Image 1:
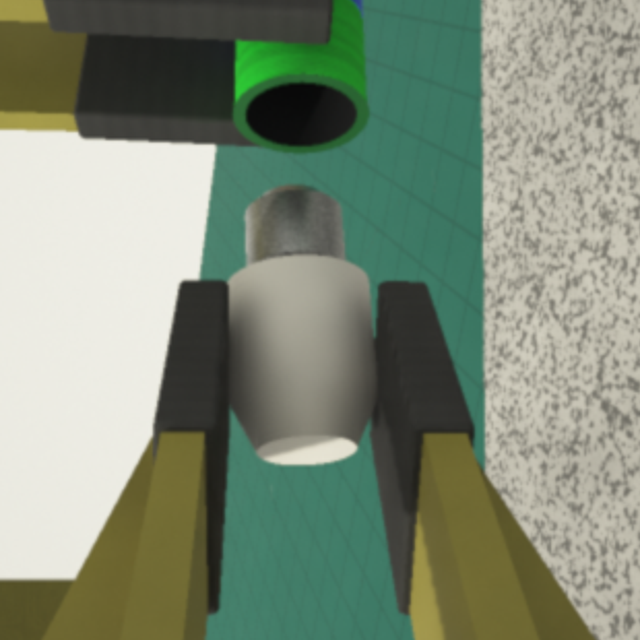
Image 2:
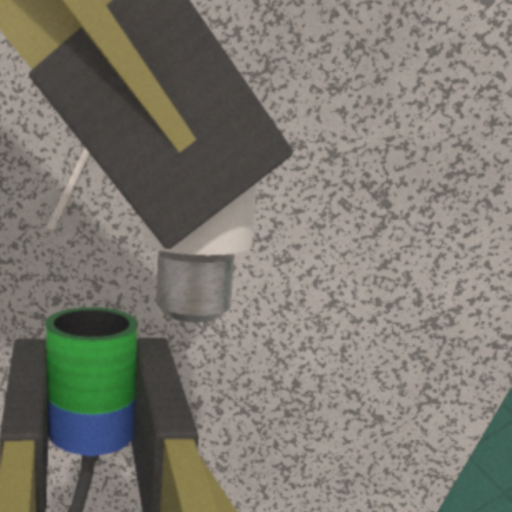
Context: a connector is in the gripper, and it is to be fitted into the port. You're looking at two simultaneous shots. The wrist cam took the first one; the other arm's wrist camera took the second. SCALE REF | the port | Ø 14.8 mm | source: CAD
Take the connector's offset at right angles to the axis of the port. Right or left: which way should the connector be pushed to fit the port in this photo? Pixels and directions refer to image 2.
It should be pushed to the left.
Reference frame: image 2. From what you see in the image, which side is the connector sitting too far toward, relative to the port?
The right
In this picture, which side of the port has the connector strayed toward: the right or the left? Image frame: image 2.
It has strayed toward the right.
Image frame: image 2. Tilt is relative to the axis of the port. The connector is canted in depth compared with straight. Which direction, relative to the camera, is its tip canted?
Toward the camera
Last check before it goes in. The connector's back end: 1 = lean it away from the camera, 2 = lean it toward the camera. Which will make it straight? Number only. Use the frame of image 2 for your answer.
2
